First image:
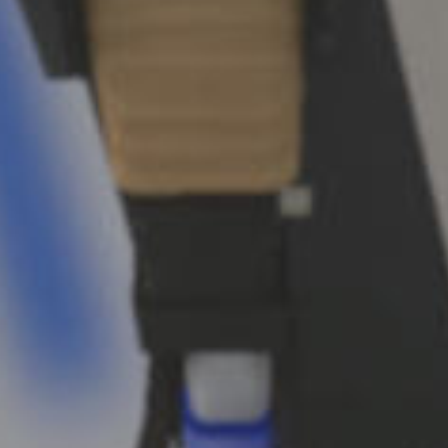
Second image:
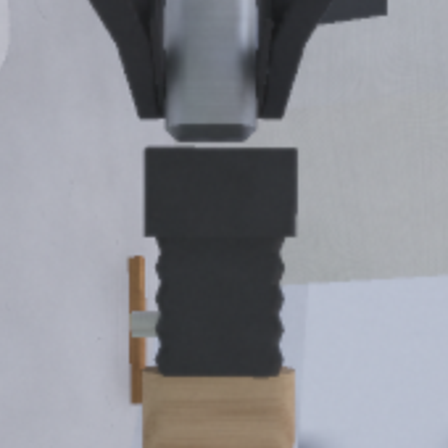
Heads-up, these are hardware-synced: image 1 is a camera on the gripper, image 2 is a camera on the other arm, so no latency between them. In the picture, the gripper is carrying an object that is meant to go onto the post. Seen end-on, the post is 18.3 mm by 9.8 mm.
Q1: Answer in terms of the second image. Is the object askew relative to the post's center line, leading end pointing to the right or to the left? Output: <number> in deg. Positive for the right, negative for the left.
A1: 0
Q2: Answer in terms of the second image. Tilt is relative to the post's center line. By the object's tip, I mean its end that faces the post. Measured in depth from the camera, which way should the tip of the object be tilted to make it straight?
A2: Away from the camera
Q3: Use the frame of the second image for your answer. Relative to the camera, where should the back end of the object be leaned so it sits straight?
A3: Toward the camera
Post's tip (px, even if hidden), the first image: (223, 316)
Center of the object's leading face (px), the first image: (213, 310)
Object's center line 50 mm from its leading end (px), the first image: (202, 141)
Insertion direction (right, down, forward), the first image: [0.06, 0.47, 0.88]
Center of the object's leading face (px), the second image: (220, 152)
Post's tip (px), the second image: (210, 139)
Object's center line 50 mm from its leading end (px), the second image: (218, 399)
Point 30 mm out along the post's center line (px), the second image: (210, 289)
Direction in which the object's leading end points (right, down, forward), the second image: [0.01, -1.00, -0.07]
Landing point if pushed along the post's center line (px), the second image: (220, 139)
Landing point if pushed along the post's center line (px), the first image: (214, 315)
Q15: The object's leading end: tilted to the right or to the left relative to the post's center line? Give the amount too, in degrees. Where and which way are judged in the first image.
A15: Left, 1 degree
